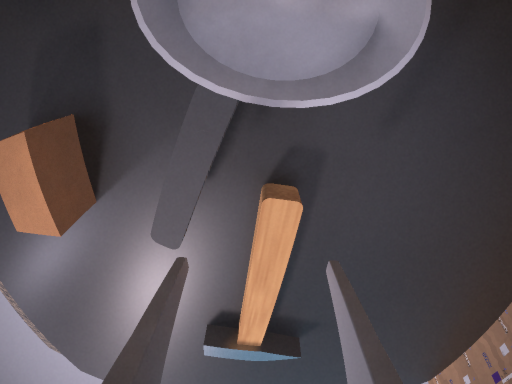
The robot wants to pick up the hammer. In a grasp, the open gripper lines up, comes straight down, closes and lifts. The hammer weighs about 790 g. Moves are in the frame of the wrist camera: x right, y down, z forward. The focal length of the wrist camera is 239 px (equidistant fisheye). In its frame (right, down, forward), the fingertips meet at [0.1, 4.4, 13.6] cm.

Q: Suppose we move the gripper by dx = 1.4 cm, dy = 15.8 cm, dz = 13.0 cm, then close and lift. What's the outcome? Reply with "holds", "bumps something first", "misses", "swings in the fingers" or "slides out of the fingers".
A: bumps something first

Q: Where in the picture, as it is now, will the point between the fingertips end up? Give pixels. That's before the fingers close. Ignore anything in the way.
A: [267, 347]

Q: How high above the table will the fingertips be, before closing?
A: 1.2 cm

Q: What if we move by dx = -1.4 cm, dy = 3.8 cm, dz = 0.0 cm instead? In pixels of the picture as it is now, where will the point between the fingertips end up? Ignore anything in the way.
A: [235, 321]

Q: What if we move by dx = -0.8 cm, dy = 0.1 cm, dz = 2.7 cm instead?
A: [246, 256]

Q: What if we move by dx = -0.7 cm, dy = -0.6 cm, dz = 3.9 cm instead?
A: [247, 242]
